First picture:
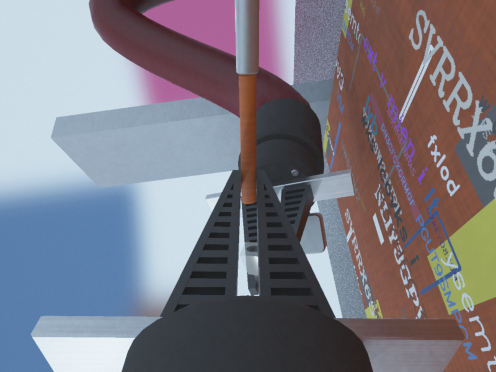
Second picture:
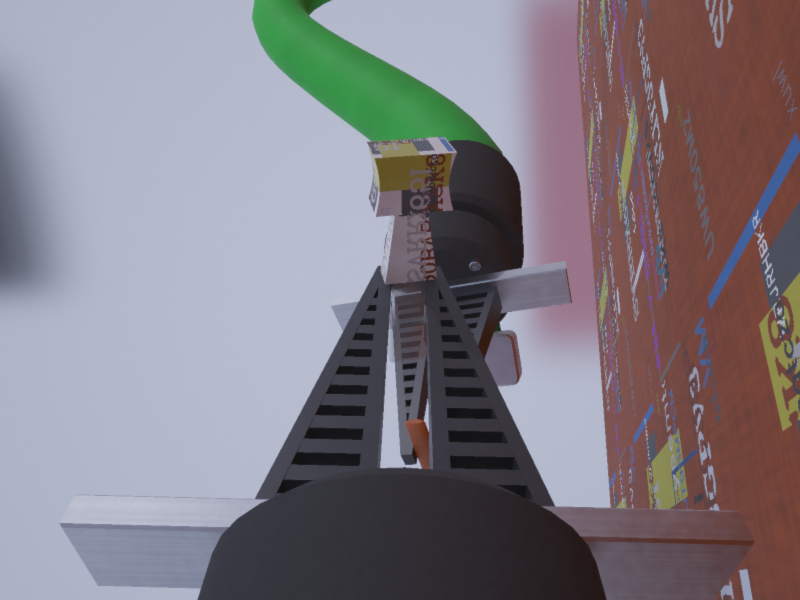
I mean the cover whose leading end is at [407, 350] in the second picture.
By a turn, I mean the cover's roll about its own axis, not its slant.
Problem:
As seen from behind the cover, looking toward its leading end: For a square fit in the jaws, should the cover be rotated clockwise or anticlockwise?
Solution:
Clockwise
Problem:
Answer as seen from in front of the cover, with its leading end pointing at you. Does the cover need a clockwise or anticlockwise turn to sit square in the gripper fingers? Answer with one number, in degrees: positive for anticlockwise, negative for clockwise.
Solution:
13
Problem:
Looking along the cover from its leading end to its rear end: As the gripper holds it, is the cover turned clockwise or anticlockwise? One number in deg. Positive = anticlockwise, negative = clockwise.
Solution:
-13
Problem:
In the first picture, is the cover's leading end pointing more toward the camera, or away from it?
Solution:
Toward
